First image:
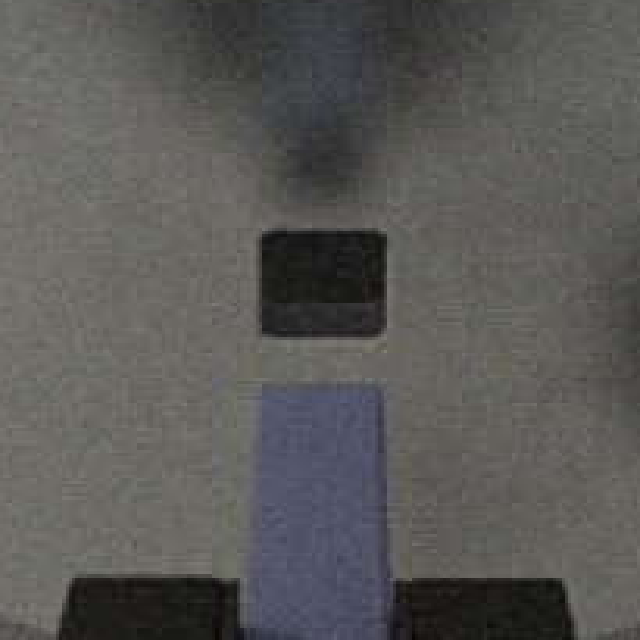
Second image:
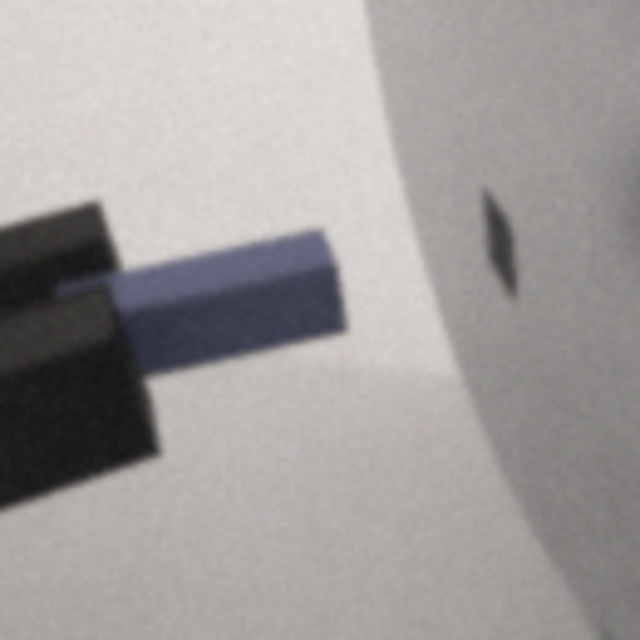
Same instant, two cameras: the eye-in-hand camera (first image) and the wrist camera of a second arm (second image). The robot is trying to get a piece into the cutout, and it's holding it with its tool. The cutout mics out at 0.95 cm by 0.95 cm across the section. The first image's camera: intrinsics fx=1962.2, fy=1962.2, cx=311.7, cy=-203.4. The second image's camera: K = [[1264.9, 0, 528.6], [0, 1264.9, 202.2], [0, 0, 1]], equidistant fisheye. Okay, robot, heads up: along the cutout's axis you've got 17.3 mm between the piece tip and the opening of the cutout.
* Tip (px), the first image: (319, 435)
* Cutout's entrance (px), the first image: (323, 287)
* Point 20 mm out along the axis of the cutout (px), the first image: (323, 465)
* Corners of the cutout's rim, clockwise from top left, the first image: (259, 233), (388, 233), (386, 341), (260, 341)
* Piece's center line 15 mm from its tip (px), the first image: (317, 599)
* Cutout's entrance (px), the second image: (499, 245)
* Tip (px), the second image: (335, 279)
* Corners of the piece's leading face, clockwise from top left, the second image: (321, 224), (338, 264), (349, 335), (332, 293)
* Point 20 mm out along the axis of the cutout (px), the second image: (310, 289)
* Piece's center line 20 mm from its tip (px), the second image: (140, 322)
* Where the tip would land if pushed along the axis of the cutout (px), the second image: (498, 242)
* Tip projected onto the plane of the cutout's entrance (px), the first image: (320, 284)

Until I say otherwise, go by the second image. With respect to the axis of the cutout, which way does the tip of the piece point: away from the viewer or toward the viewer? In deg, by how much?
Toward, 0.2 degrees

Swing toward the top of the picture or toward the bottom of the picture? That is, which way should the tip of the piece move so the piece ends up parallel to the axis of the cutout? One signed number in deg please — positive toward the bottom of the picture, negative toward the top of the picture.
-0.1
